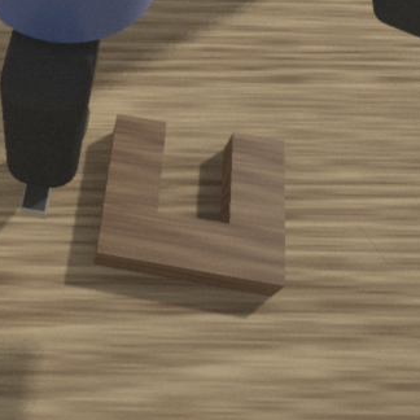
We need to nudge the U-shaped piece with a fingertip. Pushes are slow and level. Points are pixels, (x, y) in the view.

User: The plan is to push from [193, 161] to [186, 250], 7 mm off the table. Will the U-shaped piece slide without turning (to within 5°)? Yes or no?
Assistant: Yes
